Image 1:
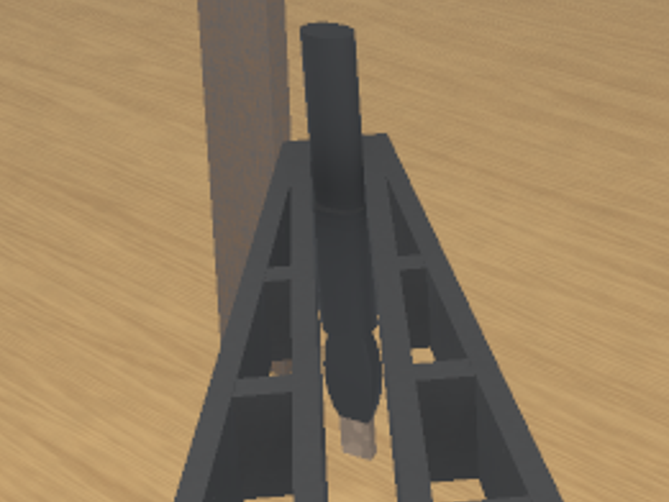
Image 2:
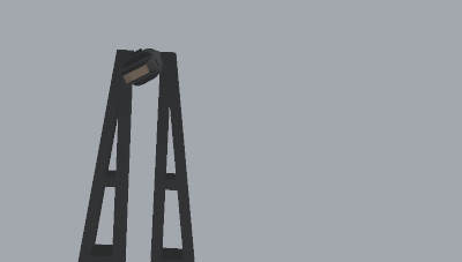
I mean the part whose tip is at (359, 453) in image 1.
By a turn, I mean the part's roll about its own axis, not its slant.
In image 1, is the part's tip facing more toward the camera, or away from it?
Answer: away
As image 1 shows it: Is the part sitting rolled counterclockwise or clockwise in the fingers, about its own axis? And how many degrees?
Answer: clockwise, 29°
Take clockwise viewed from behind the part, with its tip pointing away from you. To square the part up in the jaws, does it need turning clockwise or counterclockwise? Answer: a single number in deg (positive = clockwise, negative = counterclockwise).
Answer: -29
